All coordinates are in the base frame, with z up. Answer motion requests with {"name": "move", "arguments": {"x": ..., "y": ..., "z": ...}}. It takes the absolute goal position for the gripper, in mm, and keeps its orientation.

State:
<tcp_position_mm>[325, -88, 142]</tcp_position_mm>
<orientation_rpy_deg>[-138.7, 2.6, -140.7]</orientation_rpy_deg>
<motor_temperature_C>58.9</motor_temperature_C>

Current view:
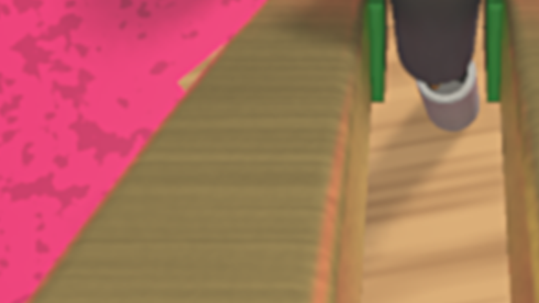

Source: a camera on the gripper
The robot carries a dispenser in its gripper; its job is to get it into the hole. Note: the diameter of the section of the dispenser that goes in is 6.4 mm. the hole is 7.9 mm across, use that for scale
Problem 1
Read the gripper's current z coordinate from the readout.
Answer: 142
